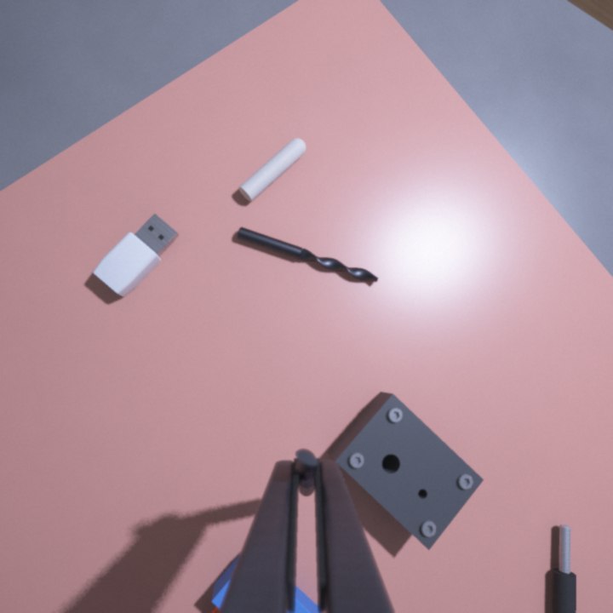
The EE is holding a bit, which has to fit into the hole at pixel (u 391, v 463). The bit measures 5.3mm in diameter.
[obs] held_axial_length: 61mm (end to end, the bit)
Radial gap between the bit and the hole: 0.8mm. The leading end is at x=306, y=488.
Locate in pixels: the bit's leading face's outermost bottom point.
x=306, y=494
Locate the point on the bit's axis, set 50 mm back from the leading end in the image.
x=306, y=465
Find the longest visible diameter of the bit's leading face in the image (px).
14 px
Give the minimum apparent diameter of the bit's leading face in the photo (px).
13 px
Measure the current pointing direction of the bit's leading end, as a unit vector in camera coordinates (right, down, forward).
[0.00, 0.46, 0.89]
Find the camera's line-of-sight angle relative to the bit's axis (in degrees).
6°
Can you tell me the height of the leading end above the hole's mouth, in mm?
11.1 mm
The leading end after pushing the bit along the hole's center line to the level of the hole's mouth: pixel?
x=302, y=480
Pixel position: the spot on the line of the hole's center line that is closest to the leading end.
x=400, y=470
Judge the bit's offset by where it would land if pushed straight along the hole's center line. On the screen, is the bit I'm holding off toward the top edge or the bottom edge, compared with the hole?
bottom
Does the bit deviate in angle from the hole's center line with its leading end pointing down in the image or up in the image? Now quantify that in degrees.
Down, 20°
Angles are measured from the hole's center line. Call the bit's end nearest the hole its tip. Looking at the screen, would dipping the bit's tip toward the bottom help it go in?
No
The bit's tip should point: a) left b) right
a
